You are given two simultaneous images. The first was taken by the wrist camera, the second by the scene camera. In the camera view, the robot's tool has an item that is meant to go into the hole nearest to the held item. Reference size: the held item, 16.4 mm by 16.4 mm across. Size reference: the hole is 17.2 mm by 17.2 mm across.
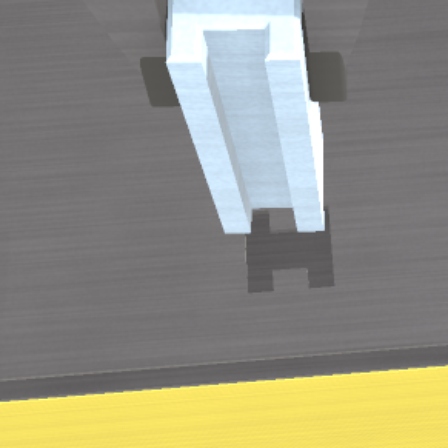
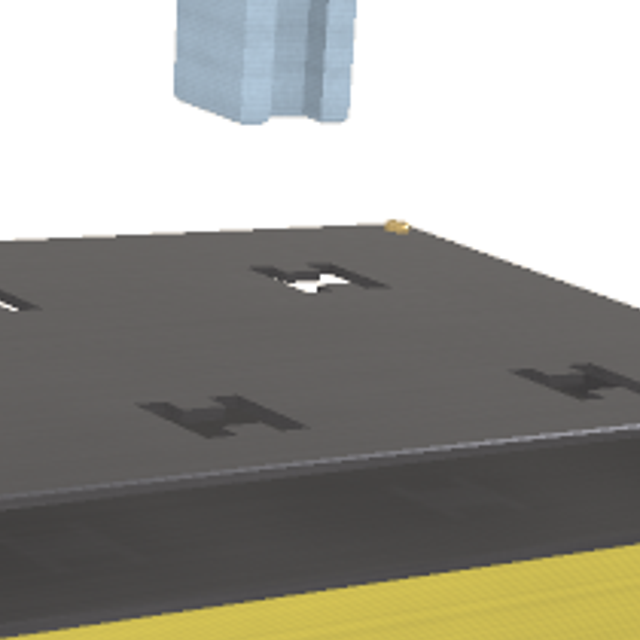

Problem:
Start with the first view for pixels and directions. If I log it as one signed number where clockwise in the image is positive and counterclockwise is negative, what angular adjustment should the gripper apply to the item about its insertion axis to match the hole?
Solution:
-4°
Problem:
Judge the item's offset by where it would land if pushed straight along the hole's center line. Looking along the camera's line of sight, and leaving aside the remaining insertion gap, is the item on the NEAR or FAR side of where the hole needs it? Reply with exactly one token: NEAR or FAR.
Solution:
NEAR
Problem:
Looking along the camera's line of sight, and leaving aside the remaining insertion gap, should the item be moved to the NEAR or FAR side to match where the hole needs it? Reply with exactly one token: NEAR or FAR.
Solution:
FAR
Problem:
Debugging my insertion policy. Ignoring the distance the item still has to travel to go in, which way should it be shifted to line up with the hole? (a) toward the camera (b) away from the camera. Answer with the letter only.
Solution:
b
